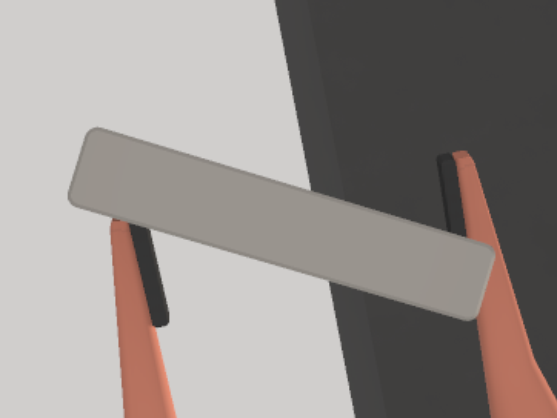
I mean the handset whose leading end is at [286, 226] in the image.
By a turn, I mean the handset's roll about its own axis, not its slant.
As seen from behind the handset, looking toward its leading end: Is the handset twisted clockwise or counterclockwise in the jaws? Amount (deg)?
Counterclockwise, 28°
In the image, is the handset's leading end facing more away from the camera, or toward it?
Toward
